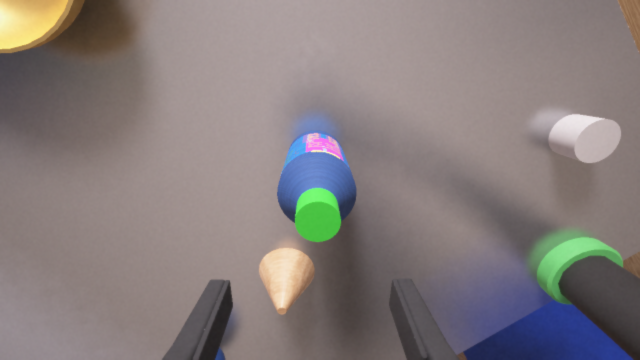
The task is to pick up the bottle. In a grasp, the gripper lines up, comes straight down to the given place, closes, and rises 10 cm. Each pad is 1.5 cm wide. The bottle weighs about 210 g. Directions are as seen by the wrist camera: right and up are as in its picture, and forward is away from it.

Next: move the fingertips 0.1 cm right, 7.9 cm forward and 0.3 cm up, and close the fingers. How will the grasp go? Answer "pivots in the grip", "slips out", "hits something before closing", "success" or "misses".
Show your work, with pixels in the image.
Open fingertips: (268, 243) and (363, 243)
Their height above the table: 11.4 cm
Way in: clear.
Between the pads: nothing. They close 0.9 cm to the side of it.
Answer: misses

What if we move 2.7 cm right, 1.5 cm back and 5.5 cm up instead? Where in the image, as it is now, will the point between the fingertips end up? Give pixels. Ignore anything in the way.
(382, 165)

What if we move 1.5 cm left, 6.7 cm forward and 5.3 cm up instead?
(292, 174)

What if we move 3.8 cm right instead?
(399, 292)

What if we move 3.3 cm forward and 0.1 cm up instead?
(313, 266)

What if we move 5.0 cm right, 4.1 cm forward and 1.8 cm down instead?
(399, 294)

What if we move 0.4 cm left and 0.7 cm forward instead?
(304, 286)

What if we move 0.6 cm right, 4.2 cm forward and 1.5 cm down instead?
(323, 288)
